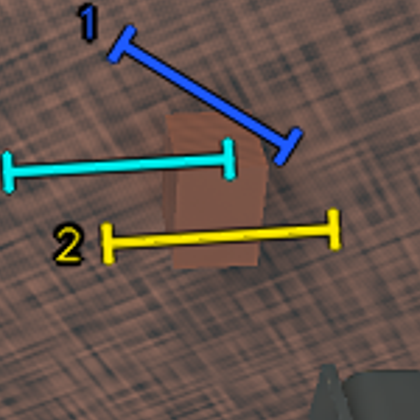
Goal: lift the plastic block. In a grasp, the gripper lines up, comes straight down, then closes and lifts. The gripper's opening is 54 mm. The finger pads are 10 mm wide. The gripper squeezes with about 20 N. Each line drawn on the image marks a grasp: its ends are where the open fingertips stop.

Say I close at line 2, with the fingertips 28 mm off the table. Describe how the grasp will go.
The fingers miss it, and close on air.
